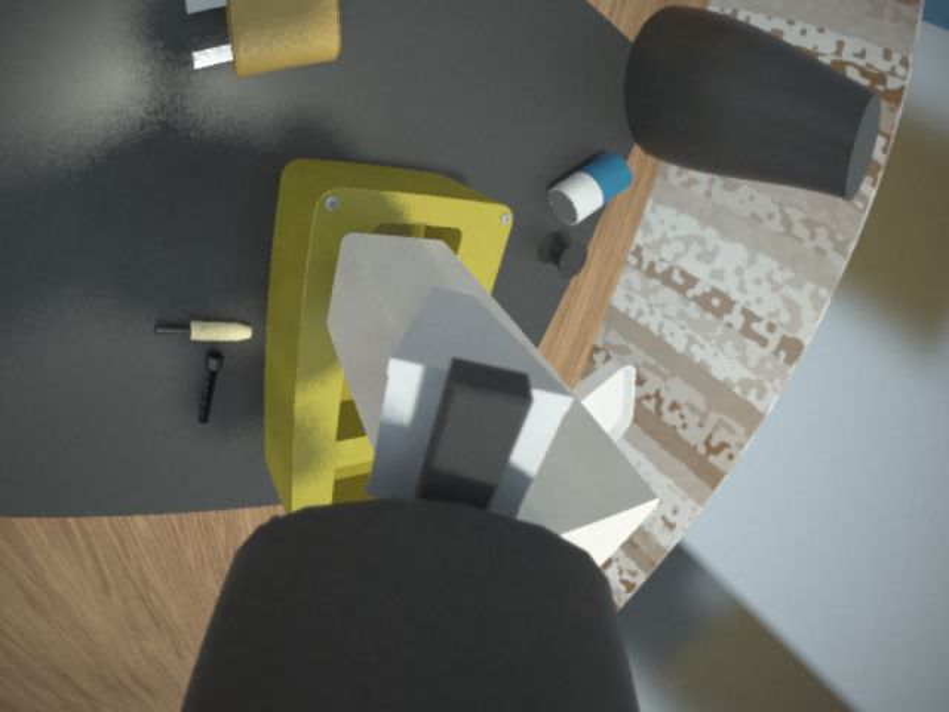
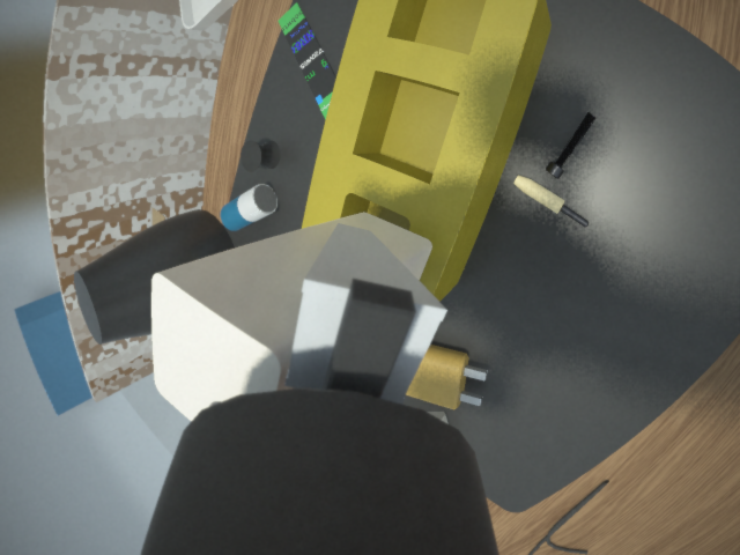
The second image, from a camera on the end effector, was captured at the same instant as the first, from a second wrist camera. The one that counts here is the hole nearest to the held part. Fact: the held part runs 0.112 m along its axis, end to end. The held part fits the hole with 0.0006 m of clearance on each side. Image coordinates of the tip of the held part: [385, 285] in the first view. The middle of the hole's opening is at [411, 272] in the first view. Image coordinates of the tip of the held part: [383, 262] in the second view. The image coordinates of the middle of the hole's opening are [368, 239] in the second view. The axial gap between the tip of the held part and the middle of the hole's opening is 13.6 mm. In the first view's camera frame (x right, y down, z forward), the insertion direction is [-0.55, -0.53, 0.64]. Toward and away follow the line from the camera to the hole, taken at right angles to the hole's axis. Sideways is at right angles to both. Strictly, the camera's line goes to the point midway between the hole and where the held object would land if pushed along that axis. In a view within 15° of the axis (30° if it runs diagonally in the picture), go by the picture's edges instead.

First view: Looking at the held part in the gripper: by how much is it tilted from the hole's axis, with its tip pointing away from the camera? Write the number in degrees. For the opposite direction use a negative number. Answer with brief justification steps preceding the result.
If it were straight, the held part would be seen about 36° from end-on
It's seen about 35° from end-on
Its back end leans 36 - 35 = 1° closer to the camera, so its tip points farther from the camera
Answer: 1
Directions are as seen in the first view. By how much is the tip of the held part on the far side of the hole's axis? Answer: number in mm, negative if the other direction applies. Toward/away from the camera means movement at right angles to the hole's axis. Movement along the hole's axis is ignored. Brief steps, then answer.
The first view: tip at [385, 285], hole at [411, 272]
The second view: tip at [383, 262], hole at [368, 239]
Let g be the gap along the axis, d the offset away from the first view's camera, and s the offset downward in the first view
s ≈ 10.0 mm
In the first view it looks -3.7 mm out along the axis: 0.61 g + 0.8 d - 0.04 s = -3.7
In the second view it looks 12.8 mm across the axis (down is positive): -0.99 d - 0.15 s = 12.8
Solving: g = 13.5 mm, d = -14.4 mm
Answer: -14.4
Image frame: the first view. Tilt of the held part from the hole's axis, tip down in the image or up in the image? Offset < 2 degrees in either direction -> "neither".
Up
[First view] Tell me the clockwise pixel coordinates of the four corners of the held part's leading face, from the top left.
[343, 232], [448, 241], [421, 329], [325, 330]
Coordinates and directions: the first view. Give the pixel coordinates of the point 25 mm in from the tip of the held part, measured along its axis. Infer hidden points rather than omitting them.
[409, 325]
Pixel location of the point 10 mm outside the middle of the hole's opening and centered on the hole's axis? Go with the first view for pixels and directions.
[423, 283]
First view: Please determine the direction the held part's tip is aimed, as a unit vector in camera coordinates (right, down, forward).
[-0.43, -0.62, 0.66]
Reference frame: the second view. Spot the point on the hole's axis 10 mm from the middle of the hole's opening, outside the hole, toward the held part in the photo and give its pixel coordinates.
[357, 243]
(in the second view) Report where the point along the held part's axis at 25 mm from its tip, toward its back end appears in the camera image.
[361, 276]
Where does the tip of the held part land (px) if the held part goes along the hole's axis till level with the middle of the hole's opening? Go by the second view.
[396, 255]
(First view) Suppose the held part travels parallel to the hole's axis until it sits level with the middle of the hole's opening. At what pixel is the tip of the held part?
[371, 270]
